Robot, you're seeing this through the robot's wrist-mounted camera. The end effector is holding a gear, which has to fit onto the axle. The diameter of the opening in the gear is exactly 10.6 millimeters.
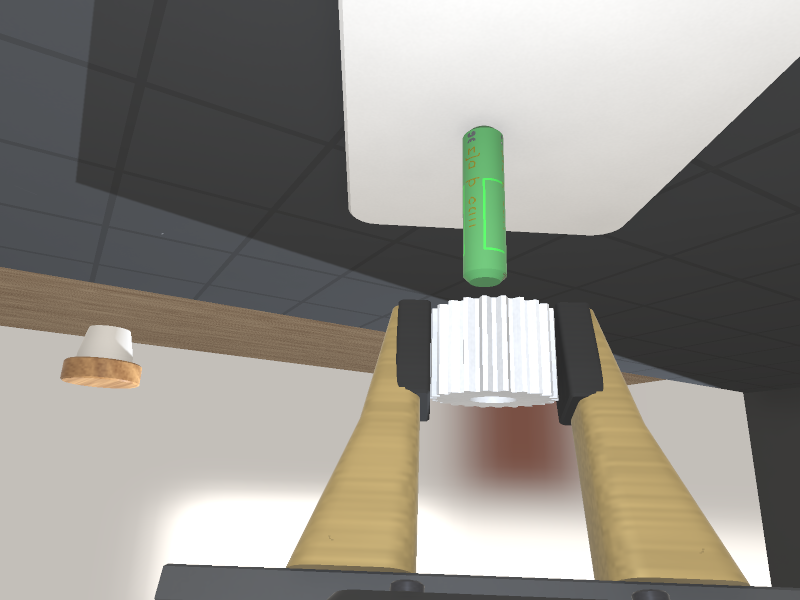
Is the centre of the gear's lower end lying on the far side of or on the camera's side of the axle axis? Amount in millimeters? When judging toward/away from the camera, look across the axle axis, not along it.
0 mm

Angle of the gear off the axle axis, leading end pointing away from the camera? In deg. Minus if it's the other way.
0
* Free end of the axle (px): (485, 282)
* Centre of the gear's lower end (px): (491, 313)
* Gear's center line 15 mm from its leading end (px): (492, 378)
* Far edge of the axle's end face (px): (485, 287)
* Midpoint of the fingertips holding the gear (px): (490, 317)
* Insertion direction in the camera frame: [0.03, -0.95, 0.30]
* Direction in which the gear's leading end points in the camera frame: [0.03, -0.95, 0.30]
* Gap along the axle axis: 8 mm
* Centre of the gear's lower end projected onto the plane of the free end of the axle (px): (490, 282)
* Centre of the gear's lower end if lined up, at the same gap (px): (485, 313)
